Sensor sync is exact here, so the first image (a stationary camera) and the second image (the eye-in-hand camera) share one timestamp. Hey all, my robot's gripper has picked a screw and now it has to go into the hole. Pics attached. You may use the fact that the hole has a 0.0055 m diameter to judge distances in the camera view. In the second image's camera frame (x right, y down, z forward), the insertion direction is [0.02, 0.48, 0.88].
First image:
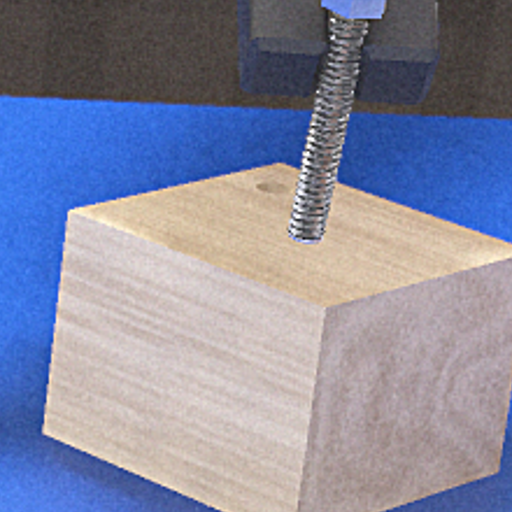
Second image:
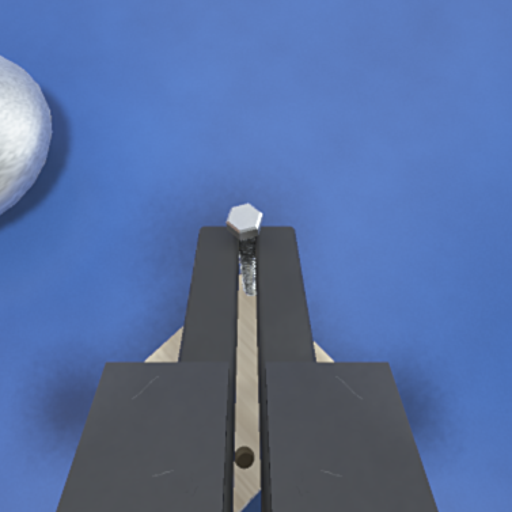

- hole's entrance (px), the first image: (275, 188)
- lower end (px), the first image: (304, 236)
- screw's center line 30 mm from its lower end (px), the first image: (348, 27)
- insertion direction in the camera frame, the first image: [-0.10, 0.94, 0.33]
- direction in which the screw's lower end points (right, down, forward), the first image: [-0.14, 0.87, 0.47]
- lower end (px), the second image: (251, 289)
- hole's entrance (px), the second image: (244, 457)
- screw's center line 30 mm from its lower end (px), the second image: (245, 231)
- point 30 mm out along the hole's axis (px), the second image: (241, 447)
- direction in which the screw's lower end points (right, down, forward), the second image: [0.06, 0.61, 0.79]
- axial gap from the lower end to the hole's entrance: 7 mm
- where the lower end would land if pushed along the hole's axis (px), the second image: (251, 296)
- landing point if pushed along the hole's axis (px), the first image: (298, 286)
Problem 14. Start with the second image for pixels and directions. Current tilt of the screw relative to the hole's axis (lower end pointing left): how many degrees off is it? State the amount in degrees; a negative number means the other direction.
-2
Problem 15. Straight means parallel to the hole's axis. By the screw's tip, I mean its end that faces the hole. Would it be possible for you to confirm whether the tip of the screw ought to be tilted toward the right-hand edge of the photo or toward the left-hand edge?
It ought to be tilted toward the left-hand edge.
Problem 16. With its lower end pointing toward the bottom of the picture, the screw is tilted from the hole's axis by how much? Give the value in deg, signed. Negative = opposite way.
+9
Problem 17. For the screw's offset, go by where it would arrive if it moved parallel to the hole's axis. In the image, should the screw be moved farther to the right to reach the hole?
No
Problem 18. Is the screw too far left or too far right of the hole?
right
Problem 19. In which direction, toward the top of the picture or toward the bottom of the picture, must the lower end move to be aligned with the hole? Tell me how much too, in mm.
down, 44 mm
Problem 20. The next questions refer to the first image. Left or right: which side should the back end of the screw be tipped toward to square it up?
Left
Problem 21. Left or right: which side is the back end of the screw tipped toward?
Right
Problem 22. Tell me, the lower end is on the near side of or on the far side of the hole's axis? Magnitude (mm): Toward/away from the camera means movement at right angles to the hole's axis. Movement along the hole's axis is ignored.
near side, 43 mm
